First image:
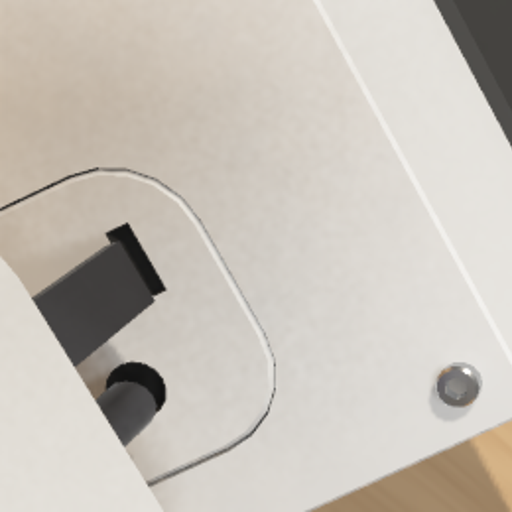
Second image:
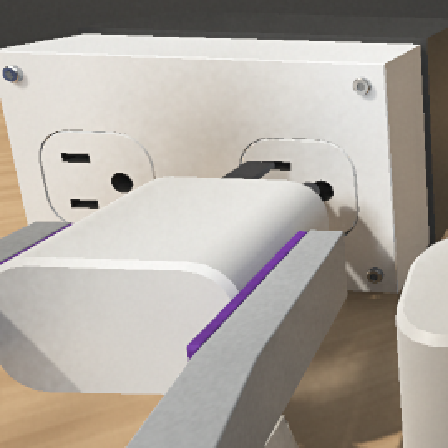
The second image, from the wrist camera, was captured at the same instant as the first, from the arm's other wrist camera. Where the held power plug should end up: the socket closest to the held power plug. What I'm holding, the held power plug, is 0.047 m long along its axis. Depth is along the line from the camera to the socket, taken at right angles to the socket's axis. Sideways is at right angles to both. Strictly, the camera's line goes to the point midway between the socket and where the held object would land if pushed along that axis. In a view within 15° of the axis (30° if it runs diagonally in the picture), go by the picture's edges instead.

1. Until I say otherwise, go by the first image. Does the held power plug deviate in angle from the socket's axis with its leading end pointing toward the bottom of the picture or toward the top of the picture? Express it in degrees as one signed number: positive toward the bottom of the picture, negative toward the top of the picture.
-3
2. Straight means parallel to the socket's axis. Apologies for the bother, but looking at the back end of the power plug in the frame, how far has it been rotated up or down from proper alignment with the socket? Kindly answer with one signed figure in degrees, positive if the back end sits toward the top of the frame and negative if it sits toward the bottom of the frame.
-3°
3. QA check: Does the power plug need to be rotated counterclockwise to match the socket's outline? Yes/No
Yes
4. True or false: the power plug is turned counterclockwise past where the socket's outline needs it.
False
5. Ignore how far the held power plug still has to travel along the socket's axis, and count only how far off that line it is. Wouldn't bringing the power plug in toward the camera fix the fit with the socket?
No
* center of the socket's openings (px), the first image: (104, 336)
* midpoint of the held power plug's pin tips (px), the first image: (98, 348)
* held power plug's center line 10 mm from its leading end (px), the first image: (30, 404)
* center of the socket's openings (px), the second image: (299, 190)
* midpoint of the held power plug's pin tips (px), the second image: (285, 189)
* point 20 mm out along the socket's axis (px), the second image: (244, 233)
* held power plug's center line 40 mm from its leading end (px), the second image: (152, 301)
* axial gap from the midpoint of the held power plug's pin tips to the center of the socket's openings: 5.3 mm
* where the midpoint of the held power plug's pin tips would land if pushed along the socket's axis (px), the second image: (298, 179)
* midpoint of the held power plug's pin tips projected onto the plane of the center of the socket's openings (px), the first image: (132, 324)
